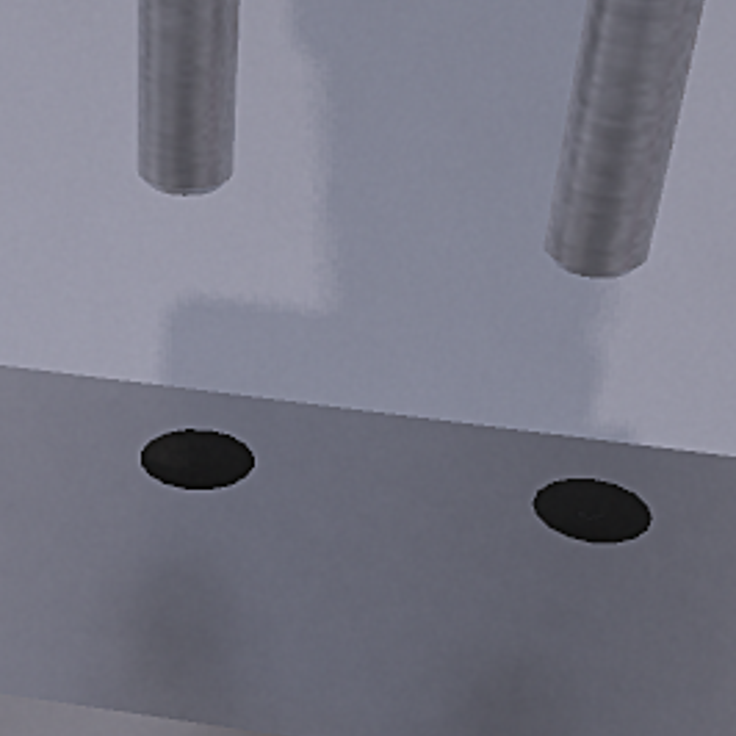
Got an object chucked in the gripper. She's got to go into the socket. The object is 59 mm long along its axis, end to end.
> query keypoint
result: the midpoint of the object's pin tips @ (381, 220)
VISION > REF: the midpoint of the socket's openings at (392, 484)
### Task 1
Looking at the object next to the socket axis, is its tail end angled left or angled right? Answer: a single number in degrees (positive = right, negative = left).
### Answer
0
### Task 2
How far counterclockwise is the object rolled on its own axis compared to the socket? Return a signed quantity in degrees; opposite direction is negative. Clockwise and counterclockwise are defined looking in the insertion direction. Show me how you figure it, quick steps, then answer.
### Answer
Across its tip, its midline runs from (143, 173) to (641, 271)
Matched to the socket, that would run from (124, 193) to (648, 248)
So it's rolled about 13° clockwise
Answer: -13
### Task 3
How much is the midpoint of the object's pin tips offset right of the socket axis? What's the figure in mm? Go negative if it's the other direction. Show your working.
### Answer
Tip at (381, 220), socket at (392, 484)
Gap along the axis ≈ 11.6 mm
Pushed straight in, it lands at (355, 452)
Its miss has a component of 39.8 px left
Scale that way ≈ 20.68 px/mm
Offset = 39.8 / 20.68 = 1.9 mm
Answer: -1.9
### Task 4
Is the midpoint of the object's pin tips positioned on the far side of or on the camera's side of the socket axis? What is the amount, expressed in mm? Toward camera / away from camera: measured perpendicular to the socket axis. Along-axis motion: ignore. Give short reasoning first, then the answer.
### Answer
Tip at (381, 220), socket at (392, 484)
Gap along the axis ≈ 11.6 mm
Pushed straight in, it lands at (355, 452)
Its miss has a component of 27.4 px away from the camera
Scale that way ≈ 10.93 px/mm
Offset = 27.4 / 10.93 = 2.5 mm
Answer: Far side, 2.5 mm
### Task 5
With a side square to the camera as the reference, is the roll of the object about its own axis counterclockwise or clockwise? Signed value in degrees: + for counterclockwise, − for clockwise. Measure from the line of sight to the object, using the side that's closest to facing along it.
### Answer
-17
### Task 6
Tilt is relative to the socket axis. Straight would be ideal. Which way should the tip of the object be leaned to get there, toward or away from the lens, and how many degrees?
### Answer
Away from the lens, 2°
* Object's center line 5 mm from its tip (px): (393, 101)
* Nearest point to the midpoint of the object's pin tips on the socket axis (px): (422, 248)
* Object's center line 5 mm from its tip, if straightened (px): (393, 103)
